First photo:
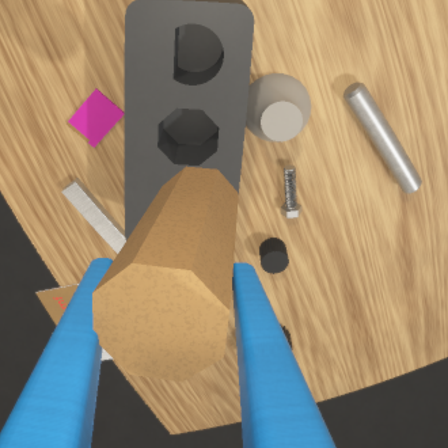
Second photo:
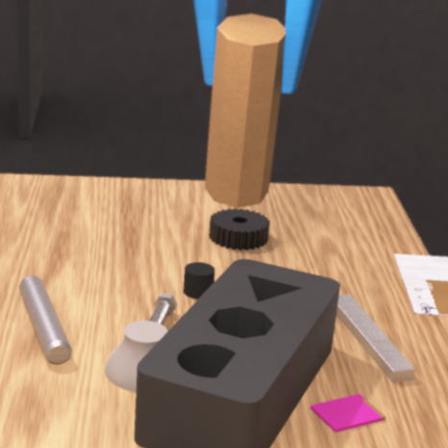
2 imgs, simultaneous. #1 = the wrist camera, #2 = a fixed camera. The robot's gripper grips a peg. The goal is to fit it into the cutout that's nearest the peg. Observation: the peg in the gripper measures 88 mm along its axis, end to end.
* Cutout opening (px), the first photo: [188, 137]
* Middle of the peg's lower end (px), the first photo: [199, 204]
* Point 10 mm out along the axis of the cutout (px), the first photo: [187, 144]
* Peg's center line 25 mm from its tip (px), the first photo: [191, 227]
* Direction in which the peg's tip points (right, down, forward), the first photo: [0.12, -0.16, 0.98]
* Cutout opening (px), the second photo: [241, 322]
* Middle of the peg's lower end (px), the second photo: [236, 189]
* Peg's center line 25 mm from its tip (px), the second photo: [240, 147]
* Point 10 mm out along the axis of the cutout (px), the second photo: [242, 305]
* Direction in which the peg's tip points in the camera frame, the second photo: [-0.02, 0.79, 0.61]
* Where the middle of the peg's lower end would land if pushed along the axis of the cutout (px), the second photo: [225, 319]
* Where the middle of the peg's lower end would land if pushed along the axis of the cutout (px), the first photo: [203, 135]
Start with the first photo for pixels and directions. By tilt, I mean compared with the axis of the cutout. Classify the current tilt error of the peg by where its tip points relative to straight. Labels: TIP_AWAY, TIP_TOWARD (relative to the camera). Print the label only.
TIP_AWAY
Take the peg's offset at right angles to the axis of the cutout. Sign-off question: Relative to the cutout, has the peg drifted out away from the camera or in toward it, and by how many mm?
In toward the camera, 2.0 mm
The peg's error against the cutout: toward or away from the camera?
Toward
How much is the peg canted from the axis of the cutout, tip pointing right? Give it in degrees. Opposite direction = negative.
+5
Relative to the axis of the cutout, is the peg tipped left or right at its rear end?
Left
